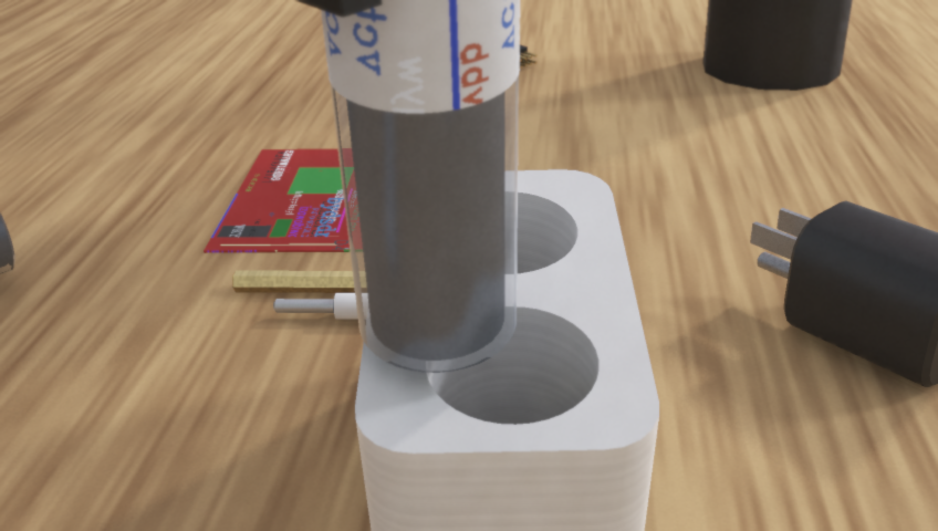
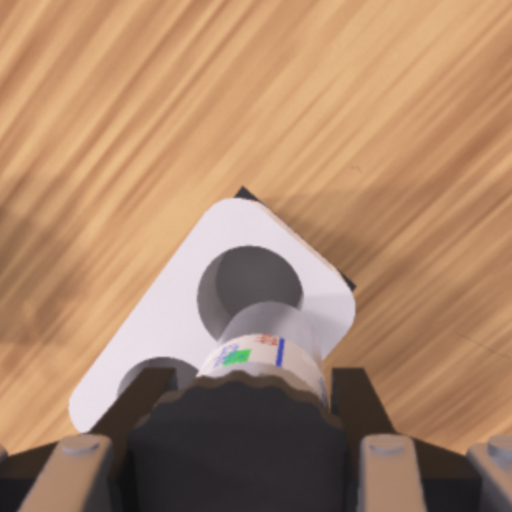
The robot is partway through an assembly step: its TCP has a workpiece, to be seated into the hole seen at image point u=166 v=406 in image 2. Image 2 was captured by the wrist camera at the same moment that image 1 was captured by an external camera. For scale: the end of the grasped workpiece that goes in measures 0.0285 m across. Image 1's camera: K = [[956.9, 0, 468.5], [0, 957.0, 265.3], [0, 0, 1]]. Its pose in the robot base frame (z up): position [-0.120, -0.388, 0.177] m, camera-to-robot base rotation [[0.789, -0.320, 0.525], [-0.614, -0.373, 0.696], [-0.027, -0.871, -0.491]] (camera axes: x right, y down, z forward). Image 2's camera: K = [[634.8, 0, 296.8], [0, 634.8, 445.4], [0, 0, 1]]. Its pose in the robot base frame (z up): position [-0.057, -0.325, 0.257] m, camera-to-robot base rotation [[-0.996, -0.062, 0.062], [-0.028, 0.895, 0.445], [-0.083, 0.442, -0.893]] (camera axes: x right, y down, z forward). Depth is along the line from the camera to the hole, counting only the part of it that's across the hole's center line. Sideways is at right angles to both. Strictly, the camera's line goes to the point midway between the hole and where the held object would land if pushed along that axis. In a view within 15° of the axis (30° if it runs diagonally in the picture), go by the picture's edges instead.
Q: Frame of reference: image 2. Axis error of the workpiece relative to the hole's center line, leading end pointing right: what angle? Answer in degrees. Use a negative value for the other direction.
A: 0
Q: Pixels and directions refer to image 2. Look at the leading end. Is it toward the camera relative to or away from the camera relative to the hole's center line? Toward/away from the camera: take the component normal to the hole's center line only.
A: toward
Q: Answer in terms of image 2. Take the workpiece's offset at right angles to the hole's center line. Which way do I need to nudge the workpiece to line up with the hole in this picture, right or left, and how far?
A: Left, 20.9 mm
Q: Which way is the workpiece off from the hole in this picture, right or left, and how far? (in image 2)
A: Right, 20.9 mm
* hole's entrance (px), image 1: (505, 230)
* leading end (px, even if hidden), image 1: (438, 322)
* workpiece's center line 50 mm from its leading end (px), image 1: (424, 67)
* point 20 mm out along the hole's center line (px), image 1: (504, 148)
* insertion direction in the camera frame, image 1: [0.03, 0.80, 0.60]
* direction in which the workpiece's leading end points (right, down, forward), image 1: [0.02, 0.80, 0.60]
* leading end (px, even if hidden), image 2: (271, 351)
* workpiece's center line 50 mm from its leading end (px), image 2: (260, 400)
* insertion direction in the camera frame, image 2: [0.00, -0.35, 0.94]
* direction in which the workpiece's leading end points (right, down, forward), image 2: [0.01, -0.35, 0.94]
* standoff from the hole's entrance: 3.7 mm
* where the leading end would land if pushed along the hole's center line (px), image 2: (271, 348)
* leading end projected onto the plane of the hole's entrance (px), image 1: (439, 338)
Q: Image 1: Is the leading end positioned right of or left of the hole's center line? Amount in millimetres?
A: left, 13.6 mm
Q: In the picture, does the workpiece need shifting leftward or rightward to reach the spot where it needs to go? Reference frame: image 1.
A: It needs shifting rightward.
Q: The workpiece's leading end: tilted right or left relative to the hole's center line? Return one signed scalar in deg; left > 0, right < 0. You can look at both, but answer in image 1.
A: 0
